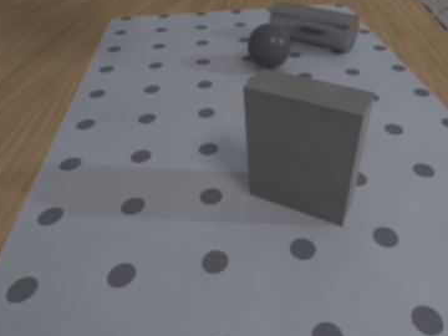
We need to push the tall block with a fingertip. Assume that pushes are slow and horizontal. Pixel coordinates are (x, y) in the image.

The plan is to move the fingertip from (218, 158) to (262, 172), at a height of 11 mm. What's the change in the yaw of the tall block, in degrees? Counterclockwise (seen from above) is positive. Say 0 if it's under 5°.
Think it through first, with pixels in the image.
In the image, it goes mostly right.
The center of mass is at (303, 150). Projected to the push's height, it's at (301, 185).
The push's line passes through the center of mass.
Pushing right, through the center of mass, slides it with almost no turn.
Answer: 0
